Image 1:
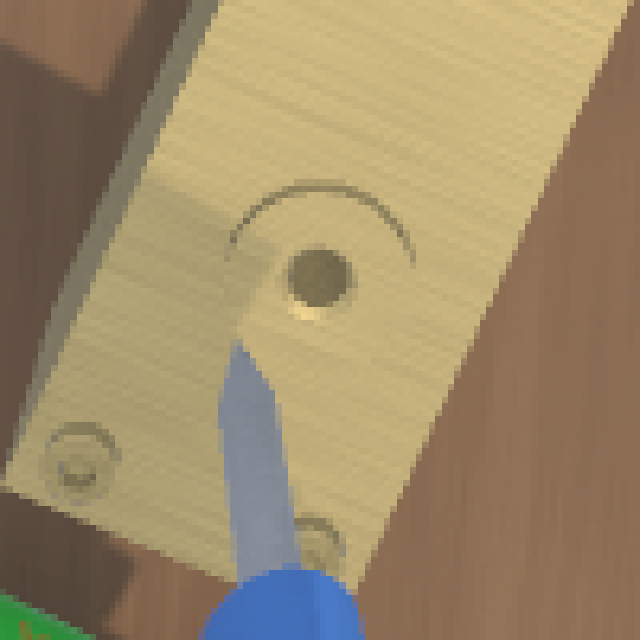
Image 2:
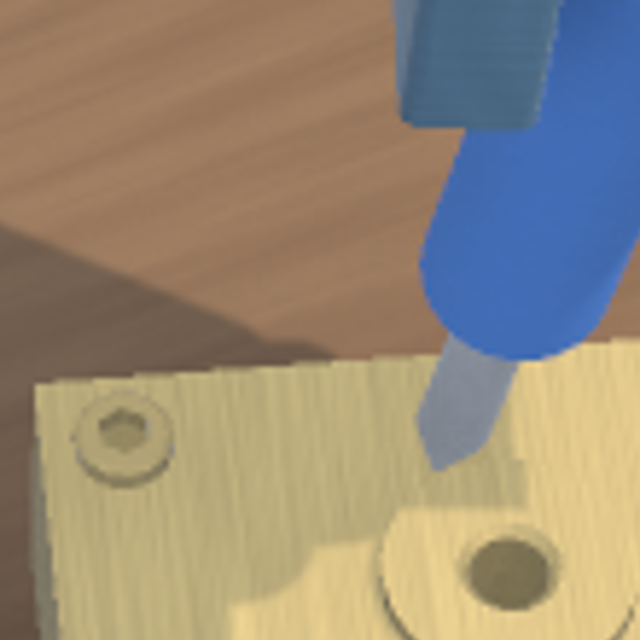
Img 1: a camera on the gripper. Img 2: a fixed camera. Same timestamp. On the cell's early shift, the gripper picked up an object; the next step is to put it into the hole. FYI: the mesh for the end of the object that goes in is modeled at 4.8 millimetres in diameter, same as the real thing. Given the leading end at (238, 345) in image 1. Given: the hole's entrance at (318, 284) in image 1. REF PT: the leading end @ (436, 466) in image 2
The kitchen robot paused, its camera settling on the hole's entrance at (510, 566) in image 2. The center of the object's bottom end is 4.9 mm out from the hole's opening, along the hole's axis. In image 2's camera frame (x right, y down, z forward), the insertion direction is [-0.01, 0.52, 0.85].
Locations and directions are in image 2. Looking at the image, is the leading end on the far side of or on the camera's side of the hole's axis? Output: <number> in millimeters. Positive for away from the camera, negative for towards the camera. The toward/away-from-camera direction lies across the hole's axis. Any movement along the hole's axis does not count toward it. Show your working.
Image 2: leading end at (436, 466), hole at (510, 566)
Image 1: leading end at (238, 345), hole at (318, 284)
Let g be the gap along the axis, d the offset away from image 2's camera, and s the offset to the right in image 2
s ≈ -5.5 mm
In image 2 it looks 5.9 mm out along the axis: 0.53 g + 0.85 d + 0.01 s = 5.9
In image 1 it looks 5.1 mm out along the axis: 0.57 g - 0.41 d - 0.71 s = 5.1
Solving: g = 4.9 mm, d = 3.9 mm
Answer: +3.9
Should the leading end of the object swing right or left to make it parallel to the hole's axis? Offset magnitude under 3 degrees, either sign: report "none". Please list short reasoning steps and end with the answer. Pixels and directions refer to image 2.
Leading end at (436, 466)
50 mm back along its center line: (570, 141)
If it were straight, that would be at (482, 2)
The difference has a component of 102.4 px right
At about 17.22 px/mm, that's 102.4 / 17.22 = 5.9 mm
Its rear end leans asin(5.9 / 50) = 7° that way, so its leading end points left
Answer: right
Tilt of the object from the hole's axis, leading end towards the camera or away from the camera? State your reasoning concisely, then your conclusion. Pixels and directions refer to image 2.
Leading end at (436, 466)
50 mm back along its center line: (570, 141)
If it were straight, that would be at (482, 2)
The difference has a component of 117.9 px towards the camera
At about 13.89 px/mm, that's 117.9 / 13.89 = 8.5 mm
Its rear end leans asin(8.5 / 50) = 10° that way, so its leading end points away from the camera
Answer: away
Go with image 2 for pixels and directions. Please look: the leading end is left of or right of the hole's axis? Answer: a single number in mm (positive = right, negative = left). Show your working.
Leading end at (436, 466), hole at (510, 566)
Gap along the axis ≈ 4.9 mm
Pushed straight in, it lands at (432, 506)
Its miss has a component of 84.0 px left
Scale that way ≈ 15.32 px/mm
Offset = 84.0 / 15.32 = 5.5 mm
Answer: -5.5
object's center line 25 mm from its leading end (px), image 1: (270, 576)
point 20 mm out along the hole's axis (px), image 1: (298, 454)
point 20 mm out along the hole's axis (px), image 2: (530, 397)
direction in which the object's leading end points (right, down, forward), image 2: [-0.10, 0.35, 0.93]
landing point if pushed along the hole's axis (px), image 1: (244, 307)
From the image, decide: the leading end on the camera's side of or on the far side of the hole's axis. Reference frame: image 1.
far side
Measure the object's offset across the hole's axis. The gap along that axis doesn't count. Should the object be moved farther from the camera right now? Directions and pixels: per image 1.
No
